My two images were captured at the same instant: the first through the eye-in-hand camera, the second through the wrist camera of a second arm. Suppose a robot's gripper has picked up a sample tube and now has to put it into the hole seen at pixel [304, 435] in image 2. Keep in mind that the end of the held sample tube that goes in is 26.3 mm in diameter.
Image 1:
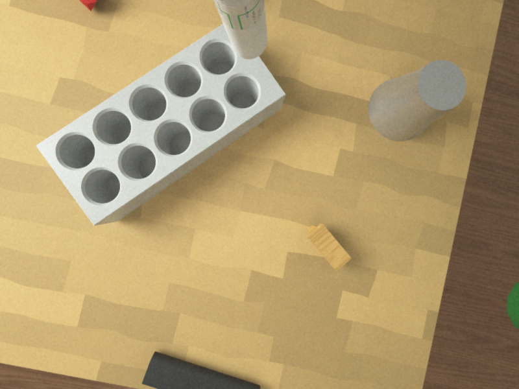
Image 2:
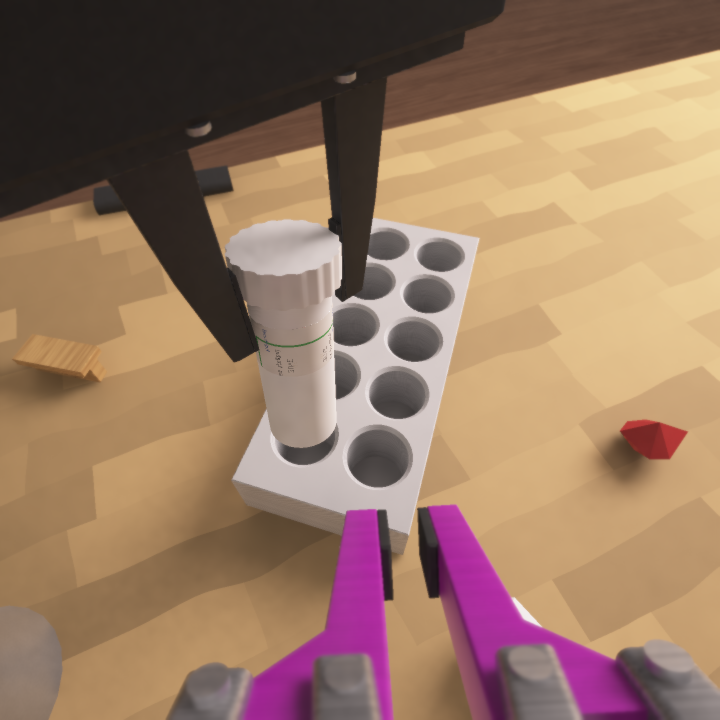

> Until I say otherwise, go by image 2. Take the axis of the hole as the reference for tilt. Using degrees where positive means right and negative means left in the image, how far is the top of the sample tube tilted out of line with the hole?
4°

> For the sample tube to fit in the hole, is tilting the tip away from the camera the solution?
Yes

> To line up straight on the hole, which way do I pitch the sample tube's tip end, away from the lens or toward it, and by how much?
Away from the lens, 11°

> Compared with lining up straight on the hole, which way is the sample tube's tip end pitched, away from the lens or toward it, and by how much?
Toward the lens, 11°

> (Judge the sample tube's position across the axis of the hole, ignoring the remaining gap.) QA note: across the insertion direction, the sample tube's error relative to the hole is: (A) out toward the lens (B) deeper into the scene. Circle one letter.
A

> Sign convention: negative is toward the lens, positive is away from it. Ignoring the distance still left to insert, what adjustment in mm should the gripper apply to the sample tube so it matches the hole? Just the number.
17

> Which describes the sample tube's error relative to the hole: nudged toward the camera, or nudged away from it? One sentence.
It's nudged toward the camera.
